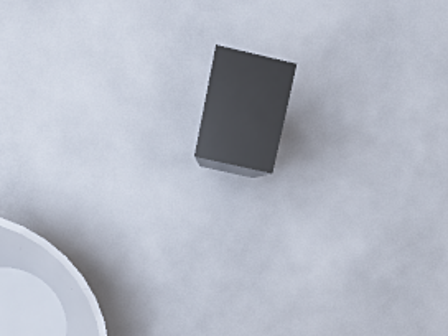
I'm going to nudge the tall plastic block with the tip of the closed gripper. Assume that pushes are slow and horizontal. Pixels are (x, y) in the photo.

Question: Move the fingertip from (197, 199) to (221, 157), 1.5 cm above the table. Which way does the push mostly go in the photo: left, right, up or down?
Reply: up

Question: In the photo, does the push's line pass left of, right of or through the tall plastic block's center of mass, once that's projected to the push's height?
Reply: Through it

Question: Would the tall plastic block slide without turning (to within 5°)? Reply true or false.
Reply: true
